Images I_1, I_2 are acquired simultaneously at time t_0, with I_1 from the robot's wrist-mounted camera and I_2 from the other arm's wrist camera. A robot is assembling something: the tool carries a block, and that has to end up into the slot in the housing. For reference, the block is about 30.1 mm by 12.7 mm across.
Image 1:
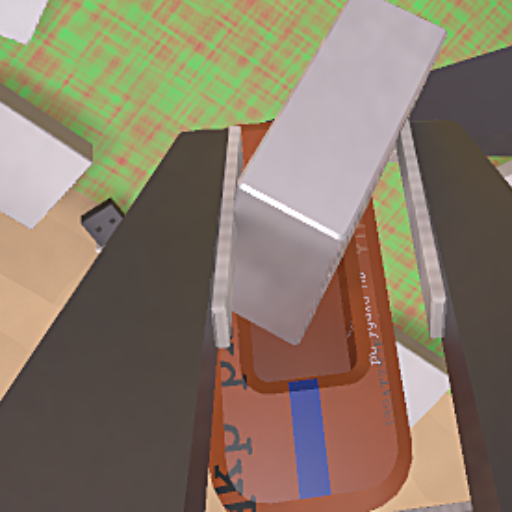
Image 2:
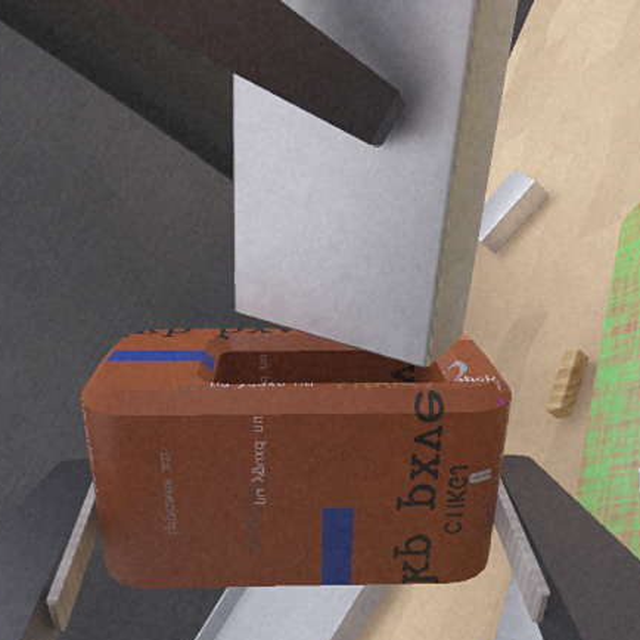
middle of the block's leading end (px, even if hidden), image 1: [305, 235]
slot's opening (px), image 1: [295, 261]
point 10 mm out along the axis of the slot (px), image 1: [298, 241]
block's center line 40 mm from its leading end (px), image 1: [348, 107]
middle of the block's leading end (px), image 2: [345, 324]
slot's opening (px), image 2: [328, 356]
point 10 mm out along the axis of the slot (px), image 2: [330, 289]
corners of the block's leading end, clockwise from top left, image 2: [236, 312], [282, 290], [459, 337], [425, 368]
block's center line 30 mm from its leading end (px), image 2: [363, 91]
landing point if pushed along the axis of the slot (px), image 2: [344, 360]
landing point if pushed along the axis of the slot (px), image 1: [303, 246]
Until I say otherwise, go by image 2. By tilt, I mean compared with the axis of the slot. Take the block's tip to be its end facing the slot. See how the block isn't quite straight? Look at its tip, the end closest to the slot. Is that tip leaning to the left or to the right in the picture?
Left
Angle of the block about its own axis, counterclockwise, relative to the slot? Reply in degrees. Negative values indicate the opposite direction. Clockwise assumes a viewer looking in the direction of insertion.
-34
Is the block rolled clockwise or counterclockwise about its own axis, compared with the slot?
clockwise
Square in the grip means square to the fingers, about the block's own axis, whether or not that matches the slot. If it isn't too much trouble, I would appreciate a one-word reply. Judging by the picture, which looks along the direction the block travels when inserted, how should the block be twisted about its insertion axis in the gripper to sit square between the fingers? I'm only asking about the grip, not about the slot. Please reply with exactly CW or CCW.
CCW
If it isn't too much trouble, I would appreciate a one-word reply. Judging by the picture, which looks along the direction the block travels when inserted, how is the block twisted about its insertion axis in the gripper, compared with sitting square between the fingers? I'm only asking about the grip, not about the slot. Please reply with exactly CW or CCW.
CW
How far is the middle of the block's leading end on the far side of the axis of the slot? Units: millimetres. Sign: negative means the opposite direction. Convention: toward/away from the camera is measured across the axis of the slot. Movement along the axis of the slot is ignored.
-1
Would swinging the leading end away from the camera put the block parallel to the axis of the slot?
no
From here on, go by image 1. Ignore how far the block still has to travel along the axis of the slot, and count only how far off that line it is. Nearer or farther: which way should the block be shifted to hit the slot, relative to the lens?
Nearer
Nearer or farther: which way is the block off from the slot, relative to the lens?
Farther
